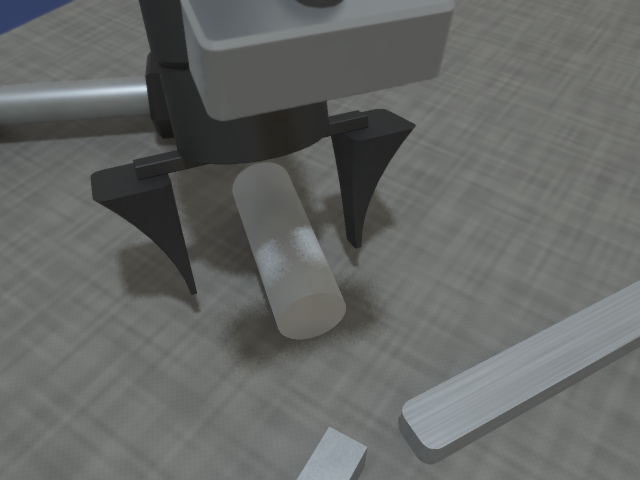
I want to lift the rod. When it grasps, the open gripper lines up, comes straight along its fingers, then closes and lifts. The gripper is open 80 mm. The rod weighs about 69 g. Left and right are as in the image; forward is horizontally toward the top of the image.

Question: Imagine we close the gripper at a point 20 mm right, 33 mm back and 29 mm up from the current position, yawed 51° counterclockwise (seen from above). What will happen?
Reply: The fingers miss it, and close on air.
